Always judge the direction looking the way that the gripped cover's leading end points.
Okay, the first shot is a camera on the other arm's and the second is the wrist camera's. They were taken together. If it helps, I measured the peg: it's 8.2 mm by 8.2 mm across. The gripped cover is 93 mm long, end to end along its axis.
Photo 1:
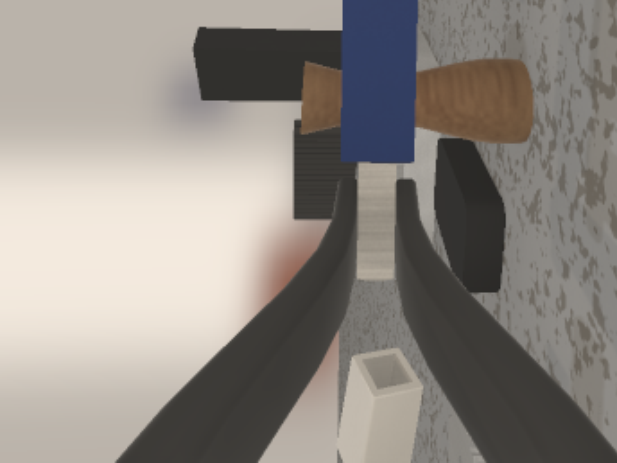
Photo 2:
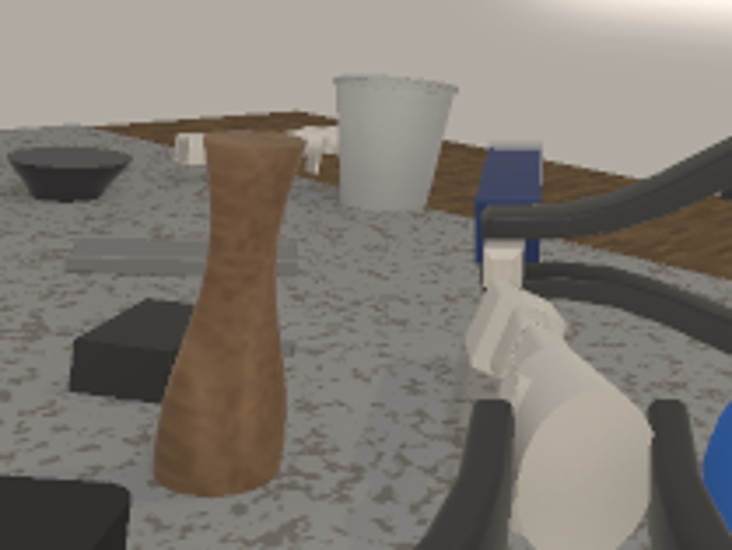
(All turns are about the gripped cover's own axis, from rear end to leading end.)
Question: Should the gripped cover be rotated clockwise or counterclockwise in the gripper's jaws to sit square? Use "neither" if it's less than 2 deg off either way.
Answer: Counterclockwise
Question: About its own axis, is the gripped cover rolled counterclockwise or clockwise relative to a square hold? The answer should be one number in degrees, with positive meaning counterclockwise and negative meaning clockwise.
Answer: -24
